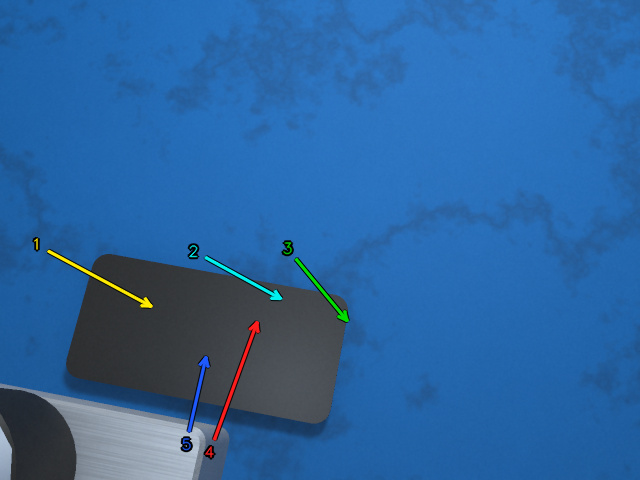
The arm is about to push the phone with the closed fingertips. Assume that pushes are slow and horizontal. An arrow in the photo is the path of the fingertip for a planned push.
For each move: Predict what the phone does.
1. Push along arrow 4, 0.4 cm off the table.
It slides, and turns counterclockwise by about 30° (seen from above).
